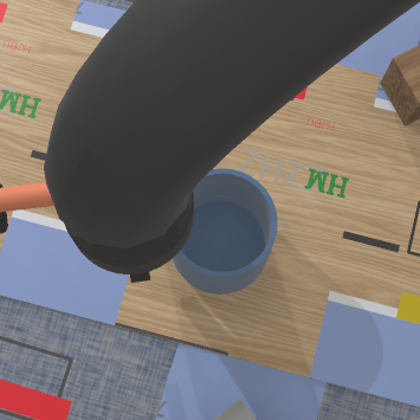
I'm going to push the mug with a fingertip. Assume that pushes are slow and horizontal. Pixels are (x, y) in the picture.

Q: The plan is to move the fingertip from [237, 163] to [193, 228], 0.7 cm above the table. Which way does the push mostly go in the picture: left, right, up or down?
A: down

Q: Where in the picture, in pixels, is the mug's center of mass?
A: [214, 230]

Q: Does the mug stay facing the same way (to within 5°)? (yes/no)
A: no
